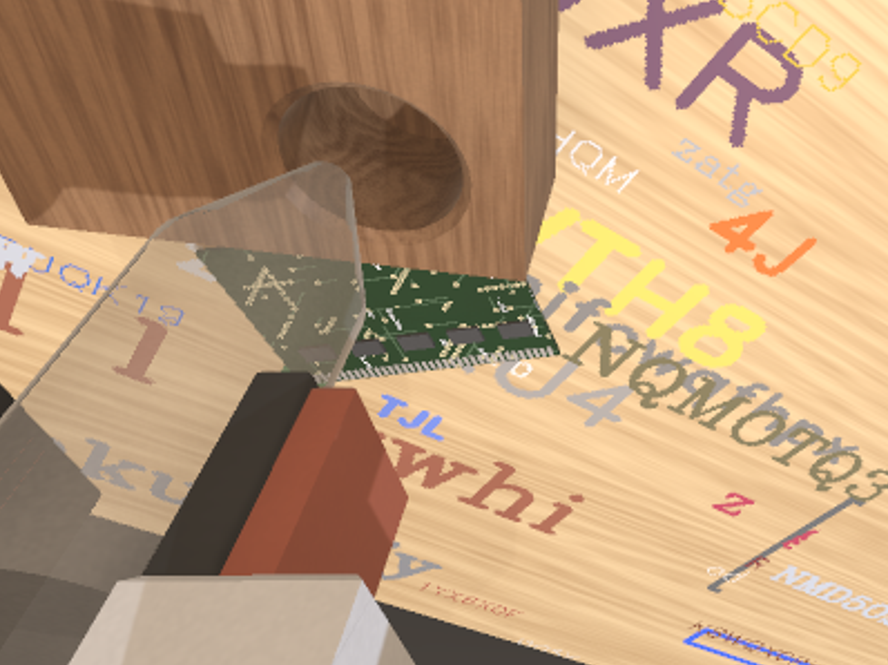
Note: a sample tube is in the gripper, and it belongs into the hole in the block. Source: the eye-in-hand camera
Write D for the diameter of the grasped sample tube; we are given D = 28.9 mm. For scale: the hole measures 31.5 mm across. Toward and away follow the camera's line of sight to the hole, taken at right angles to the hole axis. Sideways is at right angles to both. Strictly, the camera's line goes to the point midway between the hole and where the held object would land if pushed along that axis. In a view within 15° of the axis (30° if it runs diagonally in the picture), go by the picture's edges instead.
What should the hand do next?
Shift the sample tube 4.6 mm right and 1.6 mm away from the camera. Then push it straight in.
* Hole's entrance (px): [368, 170]
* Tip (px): [328, 179]
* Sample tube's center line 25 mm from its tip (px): [262, 283]
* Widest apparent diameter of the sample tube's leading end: 49 px
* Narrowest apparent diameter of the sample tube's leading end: 31 px
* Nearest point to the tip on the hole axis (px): [351, 198]
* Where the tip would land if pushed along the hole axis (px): [346, 150]
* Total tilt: 0 degrees
